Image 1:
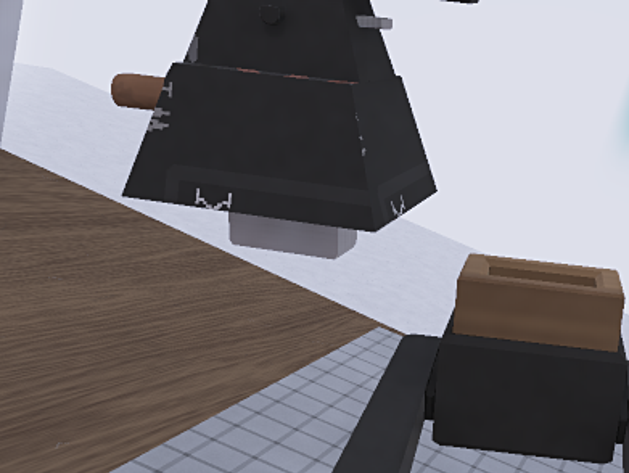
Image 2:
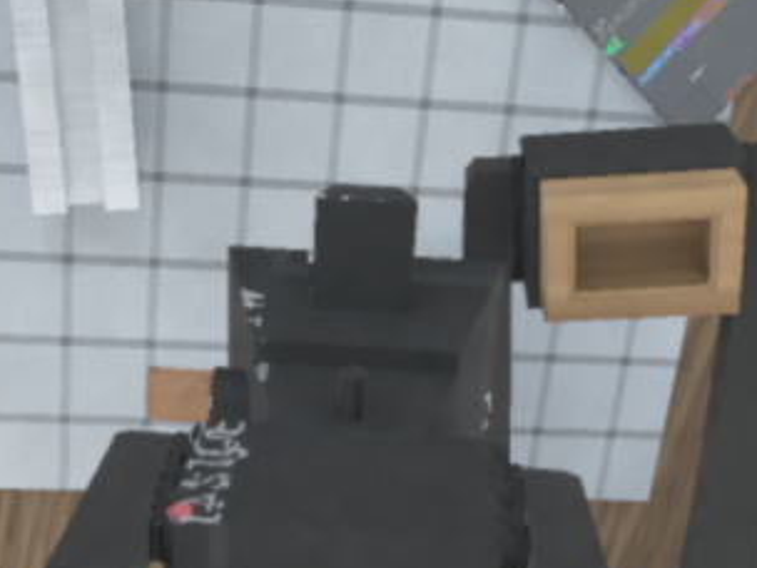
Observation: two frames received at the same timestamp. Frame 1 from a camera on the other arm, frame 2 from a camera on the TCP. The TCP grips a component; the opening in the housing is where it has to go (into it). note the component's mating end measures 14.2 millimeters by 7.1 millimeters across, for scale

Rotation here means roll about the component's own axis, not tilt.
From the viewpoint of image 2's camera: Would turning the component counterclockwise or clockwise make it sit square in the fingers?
clockwise
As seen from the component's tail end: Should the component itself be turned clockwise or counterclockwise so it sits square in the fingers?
clockwise
